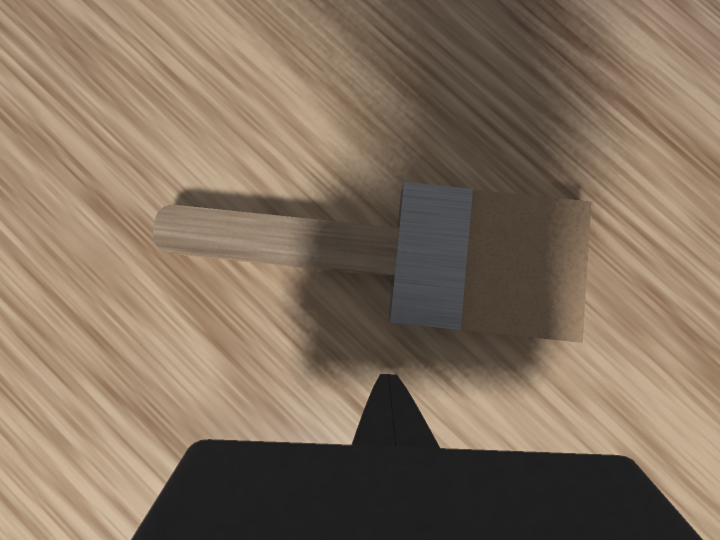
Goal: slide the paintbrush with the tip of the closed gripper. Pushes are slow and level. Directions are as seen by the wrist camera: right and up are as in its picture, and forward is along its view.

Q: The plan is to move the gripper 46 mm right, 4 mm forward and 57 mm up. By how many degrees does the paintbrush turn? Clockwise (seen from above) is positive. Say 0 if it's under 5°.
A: -25

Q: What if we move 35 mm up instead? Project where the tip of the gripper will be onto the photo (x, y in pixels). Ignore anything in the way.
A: (387, 285)

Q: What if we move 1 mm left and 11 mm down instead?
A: (386, 407)
